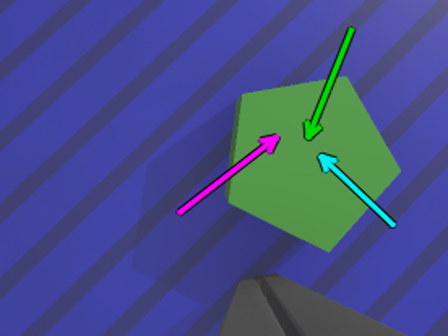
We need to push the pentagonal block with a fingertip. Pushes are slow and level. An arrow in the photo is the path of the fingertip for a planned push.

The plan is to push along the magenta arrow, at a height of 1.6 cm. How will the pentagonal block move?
It slides, and turns clockwise by about 15° (seen from above).
